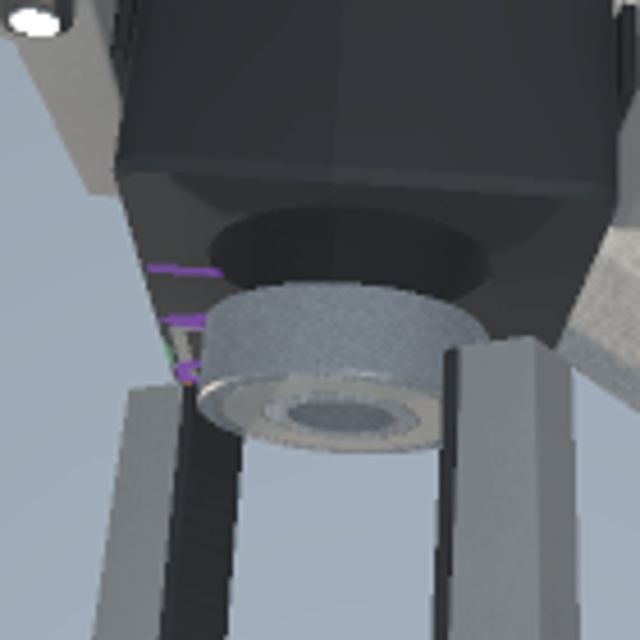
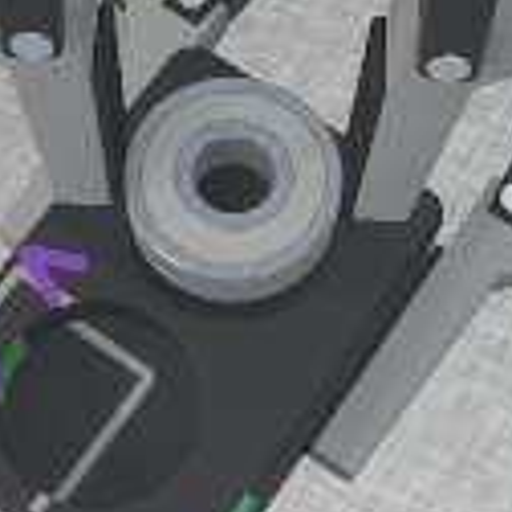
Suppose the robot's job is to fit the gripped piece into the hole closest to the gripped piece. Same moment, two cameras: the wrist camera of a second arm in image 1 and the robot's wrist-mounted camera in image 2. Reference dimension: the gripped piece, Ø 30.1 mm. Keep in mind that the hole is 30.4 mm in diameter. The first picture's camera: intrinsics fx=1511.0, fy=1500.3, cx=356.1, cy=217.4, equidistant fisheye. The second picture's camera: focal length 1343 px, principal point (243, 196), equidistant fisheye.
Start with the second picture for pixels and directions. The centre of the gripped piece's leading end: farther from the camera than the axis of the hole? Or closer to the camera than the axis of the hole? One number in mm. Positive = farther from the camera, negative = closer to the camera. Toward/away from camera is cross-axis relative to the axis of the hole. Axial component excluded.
0.0
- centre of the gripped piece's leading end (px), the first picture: (346, 335)
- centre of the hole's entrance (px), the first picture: (350, 265)
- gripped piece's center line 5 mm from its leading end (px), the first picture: (343, 379)
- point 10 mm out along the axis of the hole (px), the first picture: (345, 352)
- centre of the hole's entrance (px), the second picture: (231, 221)
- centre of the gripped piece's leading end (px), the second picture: (232, 200)
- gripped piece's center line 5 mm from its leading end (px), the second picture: (233, 186)
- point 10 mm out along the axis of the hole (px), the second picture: (232, 194)
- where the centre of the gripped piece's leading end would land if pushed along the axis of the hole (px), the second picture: (231, 221)
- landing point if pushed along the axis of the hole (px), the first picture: (350, 265)
